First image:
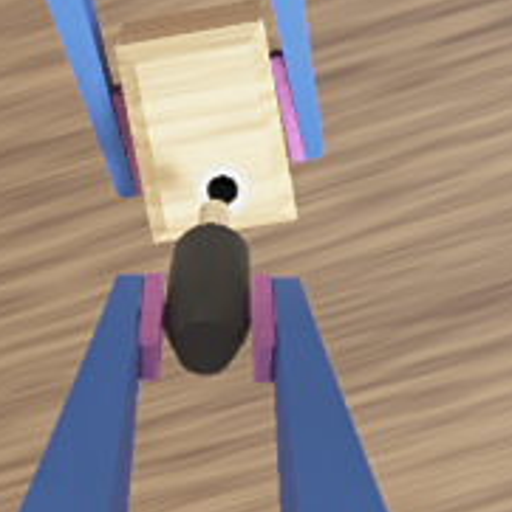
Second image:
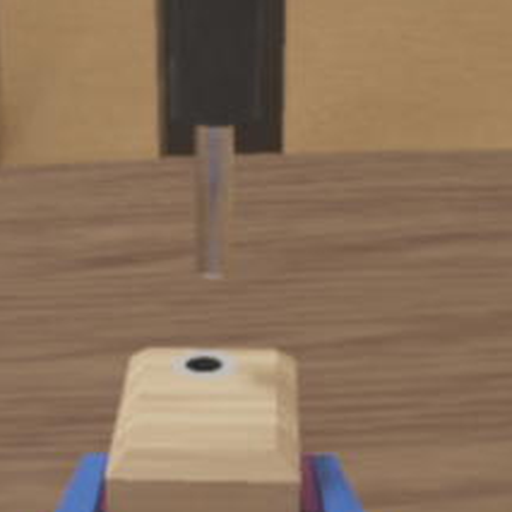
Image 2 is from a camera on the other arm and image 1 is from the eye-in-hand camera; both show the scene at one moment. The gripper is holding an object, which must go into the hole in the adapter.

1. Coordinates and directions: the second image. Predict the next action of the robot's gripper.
Shift the object 1.0 mm left and 0.6 mm away from the camera. Then slide it straight in.
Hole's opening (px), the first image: [222, 190]
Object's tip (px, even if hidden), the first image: [214, 213]
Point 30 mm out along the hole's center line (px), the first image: [223, 264]
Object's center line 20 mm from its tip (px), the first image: [210, 265]
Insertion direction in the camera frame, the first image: [0.03, -0.32, 0.95]
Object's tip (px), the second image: [212, 272]
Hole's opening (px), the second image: [204, 364]
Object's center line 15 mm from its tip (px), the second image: [214, 142]
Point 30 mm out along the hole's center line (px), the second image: [202, 110]
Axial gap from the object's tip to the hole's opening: 11.7 mm
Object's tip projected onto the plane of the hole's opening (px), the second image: [212, 367]
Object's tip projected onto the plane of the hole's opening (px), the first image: [214, 187]
